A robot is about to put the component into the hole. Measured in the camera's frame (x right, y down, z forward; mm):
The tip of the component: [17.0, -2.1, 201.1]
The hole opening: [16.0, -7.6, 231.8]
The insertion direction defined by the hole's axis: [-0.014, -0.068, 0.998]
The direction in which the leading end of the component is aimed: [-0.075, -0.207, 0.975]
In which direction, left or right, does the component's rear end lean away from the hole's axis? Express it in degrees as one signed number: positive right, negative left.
4
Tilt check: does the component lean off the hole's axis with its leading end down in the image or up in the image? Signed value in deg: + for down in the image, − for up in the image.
-8
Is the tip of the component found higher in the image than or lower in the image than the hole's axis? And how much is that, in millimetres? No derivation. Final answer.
3 mm lower
